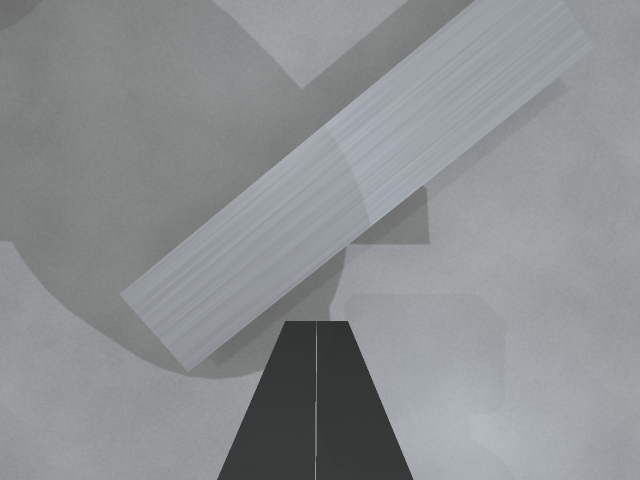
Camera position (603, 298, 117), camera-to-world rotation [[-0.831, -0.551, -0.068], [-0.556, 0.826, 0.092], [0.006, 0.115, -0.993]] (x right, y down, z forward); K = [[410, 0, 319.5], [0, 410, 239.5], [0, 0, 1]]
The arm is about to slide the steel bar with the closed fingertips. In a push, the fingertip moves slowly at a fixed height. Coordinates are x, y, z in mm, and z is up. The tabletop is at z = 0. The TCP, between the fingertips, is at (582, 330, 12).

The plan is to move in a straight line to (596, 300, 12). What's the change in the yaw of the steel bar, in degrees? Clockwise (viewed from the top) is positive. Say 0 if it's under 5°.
15
